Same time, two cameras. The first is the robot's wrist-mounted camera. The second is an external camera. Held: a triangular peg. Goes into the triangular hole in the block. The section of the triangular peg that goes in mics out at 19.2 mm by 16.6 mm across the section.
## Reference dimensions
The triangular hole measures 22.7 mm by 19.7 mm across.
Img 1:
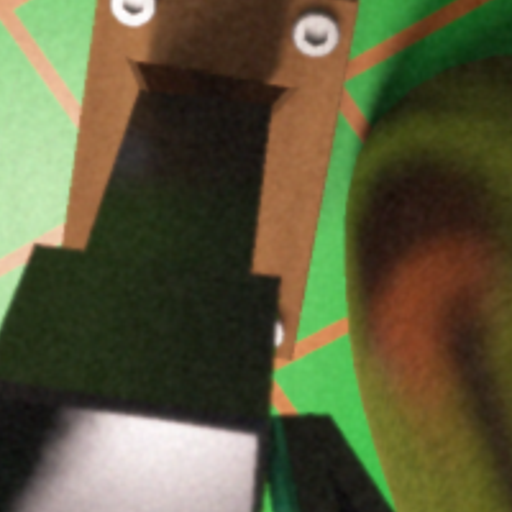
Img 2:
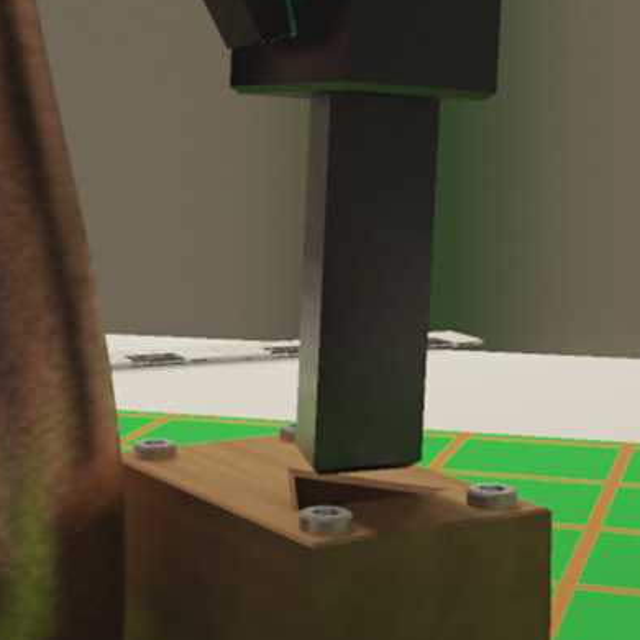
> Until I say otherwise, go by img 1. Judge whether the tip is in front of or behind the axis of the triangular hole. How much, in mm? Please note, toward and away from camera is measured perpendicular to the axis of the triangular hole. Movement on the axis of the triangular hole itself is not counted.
0 mm
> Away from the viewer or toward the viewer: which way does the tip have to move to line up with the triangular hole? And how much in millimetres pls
0 mm
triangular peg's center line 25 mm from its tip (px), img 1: [182, 225]
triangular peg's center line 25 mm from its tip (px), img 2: [351, 287]
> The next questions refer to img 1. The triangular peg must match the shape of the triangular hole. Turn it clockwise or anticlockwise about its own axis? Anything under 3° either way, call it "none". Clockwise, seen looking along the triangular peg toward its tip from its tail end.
clockwise
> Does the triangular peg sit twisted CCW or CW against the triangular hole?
It sits twisted 6° CCW.
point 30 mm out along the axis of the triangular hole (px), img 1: [195, 232]
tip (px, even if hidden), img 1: [204, 128]
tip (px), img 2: [342, 466]
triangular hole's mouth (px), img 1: [205, 117]
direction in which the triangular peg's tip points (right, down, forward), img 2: [-0.04, 1.00, 0.06]
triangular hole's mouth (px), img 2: [343, 488]
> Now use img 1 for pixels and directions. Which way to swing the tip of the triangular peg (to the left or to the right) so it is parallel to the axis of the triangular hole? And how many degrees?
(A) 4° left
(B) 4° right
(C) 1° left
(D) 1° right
A
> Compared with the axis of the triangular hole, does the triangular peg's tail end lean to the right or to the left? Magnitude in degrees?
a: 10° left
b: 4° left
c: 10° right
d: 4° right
b
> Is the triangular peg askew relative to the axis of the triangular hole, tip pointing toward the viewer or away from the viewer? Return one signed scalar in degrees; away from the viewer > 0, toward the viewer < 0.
0
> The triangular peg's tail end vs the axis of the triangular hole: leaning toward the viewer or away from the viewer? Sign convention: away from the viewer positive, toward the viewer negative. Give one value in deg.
0
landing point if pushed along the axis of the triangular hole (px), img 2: [342, 488]
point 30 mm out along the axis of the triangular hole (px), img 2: [342, 275]
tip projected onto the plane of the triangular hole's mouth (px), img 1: [205, 118]
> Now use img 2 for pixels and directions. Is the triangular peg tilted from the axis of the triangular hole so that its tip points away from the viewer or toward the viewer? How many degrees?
toward, 3°
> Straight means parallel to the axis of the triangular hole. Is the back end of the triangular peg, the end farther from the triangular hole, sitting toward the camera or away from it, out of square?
Away from it
